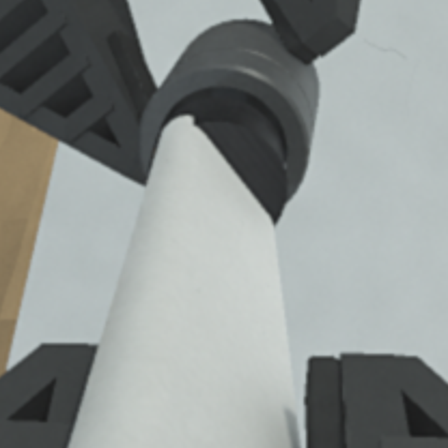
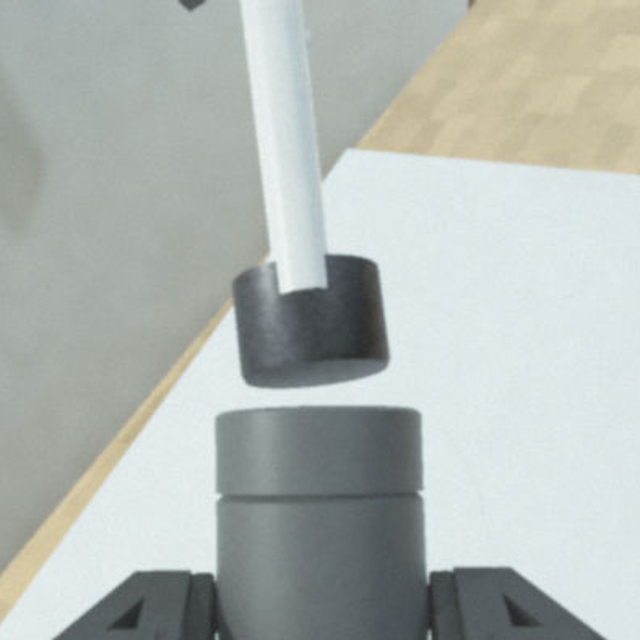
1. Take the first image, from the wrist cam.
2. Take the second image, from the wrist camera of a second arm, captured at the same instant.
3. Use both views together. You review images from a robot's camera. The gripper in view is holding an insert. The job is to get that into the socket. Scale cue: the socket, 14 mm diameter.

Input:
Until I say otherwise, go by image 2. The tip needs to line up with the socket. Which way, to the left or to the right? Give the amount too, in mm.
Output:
0.0 mm

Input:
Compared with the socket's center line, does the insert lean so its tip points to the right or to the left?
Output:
right

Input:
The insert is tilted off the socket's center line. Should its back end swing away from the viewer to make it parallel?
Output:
no

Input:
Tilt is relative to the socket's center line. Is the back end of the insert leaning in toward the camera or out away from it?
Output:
away
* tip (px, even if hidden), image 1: x=218, y=158
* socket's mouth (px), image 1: x=222, y=148
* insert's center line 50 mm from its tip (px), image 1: x=204, y=414
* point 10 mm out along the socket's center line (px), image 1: x=209, y=180
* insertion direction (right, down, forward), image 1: [0.19, -0.28, 0.94]
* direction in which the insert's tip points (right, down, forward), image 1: [0.08, -0.27, 0.96]
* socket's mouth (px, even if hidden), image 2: x=317, y=412
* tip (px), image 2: x=316, y=375
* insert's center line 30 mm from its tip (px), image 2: x=280, y=70
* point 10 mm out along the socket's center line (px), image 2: x=315, y=303
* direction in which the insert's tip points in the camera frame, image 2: [0.10, 0.98, -0.15]
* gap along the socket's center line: 3.4 mm
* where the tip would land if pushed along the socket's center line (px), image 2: x=317, y=412
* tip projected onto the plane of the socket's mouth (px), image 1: x=222, y=148

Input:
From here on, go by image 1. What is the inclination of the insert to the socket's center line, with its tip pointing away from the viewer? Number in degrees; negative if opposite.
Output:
+2.7

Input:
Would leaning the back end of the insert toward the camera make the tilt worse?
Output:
Yes
